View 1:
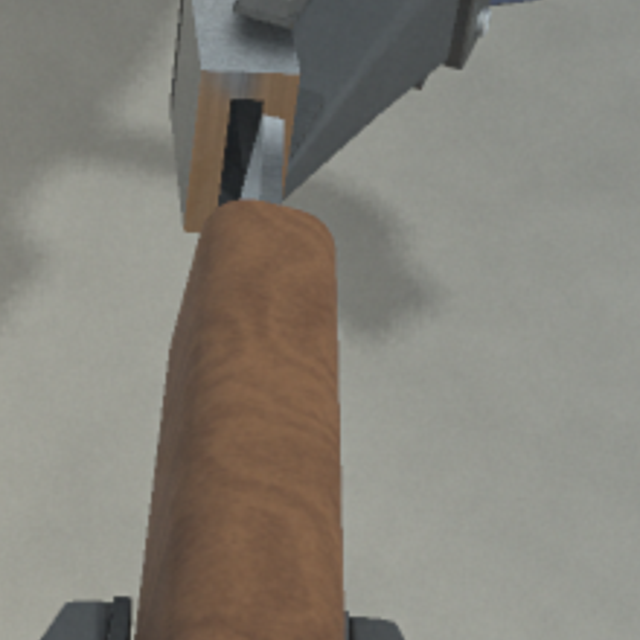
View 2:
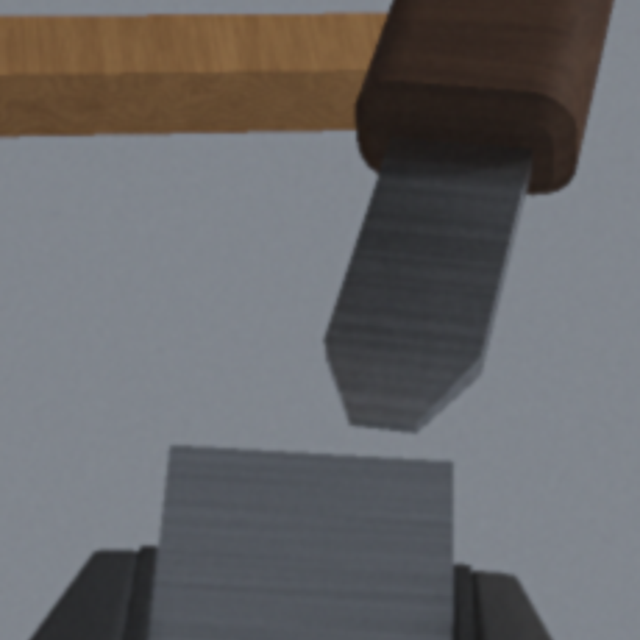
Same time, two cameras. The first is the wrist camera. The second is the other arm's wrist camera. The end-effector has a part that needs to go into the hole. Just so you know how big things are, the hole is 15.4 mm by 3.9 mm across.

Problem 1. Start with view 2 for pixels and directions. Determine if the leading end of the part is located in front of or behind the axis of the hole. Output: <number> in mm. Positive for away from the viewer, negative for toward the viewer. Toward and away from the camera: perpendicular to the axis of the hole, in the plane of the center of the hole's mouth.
-0.9
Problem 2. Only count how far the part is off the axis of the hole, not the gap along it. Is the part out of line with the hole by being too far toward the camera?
Yes
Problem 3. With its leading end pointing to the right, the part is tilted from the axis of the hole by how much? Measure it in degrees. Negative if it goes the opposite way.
-10.9
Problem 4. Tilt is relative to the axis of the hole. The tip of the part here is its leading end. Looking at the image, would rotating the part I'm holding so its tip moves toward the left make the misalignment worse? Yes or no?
Yes
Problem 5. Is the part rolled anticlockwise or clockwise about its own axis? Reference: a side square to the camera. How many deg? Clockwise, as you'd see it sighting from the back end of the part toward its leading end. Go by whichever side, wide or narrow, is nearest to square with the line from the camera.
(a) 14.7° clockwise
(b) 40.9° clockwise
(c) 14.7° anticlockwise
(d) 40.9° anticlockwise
a
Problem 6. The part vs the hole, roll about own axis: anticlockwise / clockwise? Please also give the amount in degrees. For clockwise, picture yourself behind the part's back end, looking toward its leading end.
8.2° clockwise
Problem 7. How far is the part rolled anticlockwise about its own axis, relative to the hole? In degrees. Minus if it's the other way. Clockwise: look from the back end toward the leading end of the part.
-8.2
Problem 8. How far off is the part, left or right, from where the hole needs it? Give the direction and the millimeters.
5.8 mm right
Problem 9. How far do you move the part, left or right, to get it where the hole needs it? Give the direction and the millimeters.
5.8 mm left
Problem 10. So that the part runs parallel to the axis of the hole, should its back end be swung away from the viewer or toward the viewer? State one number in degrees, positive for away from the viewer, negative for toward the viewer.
-8.3
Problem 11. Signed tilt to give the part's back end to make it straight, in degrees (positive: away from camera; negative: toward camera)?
-8.3°
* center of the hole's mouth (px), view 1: (240, 154)
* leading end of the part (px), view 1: (259, 144)
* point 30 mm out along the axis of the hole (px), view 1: (266, 322)
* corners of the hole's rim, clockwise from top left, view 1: (230, 98), (264, 99), (249, 208), (217, 207)
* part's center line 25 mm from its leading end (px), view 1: (254, 244)
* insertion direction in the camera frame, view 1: [-0.08, -0.59, 0.80]
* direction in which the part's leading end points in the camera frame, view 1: [0.04, -0.41, 0.91]
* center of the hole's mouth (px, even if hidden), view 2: (309, 490)
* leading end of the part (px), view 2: (382, 425)
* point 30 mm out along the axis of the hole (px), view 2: (325, 208)
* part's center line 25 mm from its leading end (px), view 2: (439, 228)
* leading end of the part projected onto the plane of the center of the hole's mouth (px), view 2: (380, 487)
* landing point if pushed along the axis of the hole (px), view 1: (254, 113)
